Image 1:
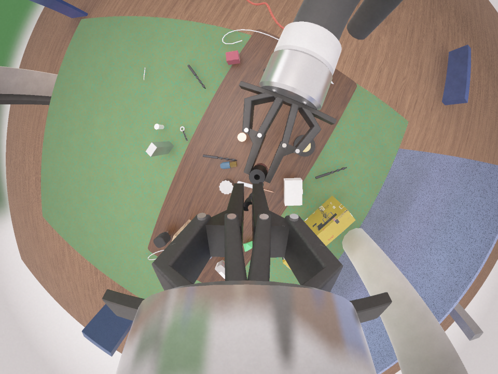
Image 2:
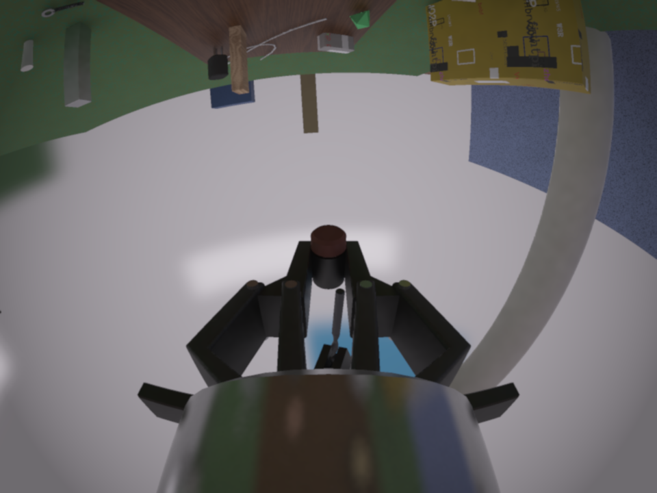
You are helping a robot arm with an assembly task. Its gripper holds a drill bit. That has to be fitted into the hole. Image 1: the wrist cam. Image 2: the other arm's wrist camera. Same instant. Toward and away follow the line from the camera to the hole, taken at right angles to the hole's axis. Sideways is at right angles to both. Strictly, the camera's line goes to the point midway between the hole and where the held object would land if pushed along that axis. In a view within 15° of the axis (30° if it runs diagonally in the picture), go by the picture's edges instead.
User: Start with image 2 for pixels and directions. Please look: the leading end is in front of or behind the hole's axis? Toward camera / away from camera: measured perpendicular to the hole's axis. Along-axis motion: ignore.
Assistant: behind
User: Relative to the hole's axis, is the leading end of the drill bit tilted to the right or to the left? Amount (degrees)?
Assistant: 3° right
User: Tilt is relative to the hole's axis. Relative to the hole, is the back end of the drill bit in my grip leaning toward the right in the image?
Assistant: No
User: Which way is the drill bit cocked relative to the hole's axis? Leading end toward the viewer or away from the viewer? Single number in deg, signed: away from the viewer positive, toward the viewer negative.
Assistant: 8
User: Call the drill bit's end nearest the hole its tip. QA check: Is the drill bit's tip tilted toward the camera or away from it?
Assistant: The tip is tilted 8° away from the camera.
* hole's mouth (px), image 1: (256, 177)
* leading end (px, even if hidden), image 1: (261, 184)
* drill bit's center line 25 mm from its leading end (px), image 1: (257, 189)
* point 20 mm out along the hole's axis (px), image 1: (253, 183)
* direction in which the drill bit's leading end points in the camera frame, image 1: [0.19, -0.20, 0.96]
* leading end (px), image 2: (340, 290)
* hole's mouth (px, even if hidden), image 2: (328, 278)
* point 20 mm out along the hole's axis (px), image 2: (328, 302)
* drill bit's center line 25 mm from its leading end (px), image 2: (337, 320)
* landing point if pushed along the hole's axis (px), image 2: (340, 276)
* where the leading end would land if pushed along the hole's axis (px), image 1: (262, 181)
